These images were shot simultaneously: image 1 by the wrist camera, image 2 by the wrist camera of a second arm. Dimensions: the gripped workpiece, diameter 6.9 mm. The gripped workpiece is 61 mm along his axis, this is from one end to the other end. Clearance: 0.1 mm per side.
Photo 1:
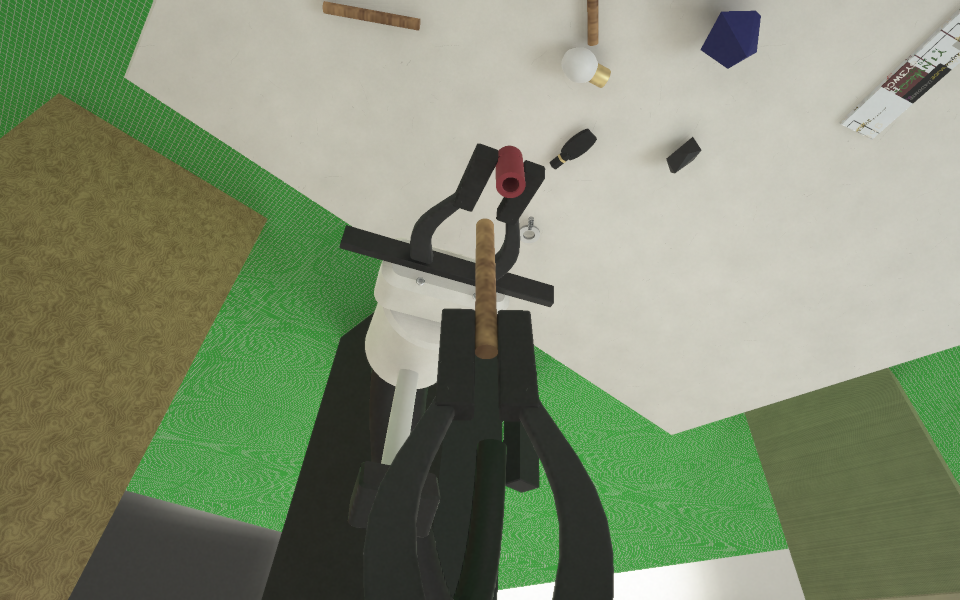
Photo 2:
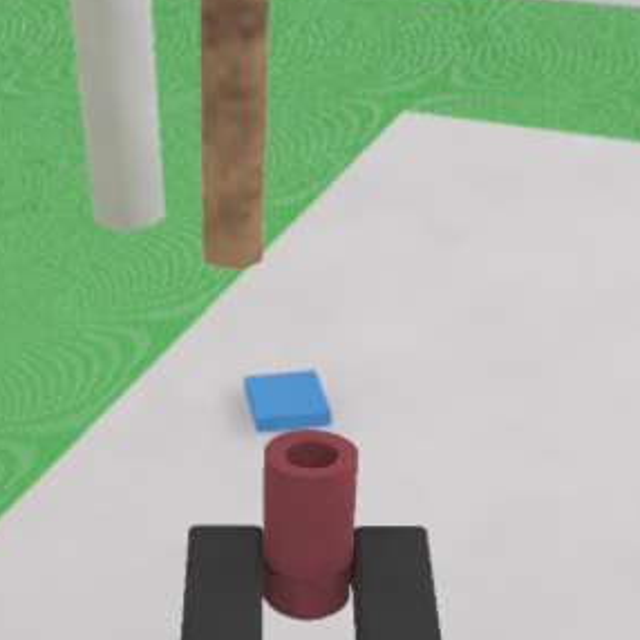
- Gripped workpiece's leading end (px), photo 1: (484, 225)
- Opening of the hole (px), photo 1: (510, 185)
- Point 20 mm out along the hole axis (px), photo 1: (512, 212)
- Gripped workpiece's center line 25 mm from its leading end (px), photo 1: (485, 269)
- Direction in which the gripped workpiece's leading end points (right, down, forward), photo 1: [0.00, -0.72, 0.70]
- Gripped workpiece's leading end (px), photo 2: (232, 257)
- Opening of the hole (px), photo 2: (311, 452)
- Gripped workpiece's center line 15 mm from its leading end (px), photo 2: (233, 121)
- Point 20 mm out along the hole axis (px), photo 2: (315, 309)
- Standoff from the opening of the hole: 28.1 mm
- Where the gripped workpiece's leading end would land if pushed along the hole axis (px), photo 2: (235, 468)
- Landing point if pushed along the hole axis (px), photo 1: (485, 186)
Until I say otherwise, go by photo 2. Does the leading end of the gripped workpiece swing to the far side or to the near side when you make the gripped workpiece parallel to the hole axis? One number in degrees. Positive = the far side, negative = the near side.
-1
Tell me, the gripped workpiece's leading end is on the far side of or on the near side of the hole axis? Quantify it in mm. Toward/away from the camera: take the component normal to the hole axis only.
4.3 mm to the near side
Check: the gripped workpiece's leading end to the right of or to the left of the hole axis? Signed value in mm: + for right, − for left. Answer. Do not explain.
-9.8
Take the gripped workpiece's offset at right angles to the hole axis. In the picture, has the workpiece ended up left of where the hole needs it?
Yes
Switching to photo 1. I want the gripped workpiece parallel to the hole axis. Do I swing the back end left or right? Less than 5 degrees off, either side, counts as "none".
none
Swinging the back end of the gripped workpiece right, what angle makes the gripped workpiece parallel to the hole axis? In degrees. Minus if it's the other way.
-1
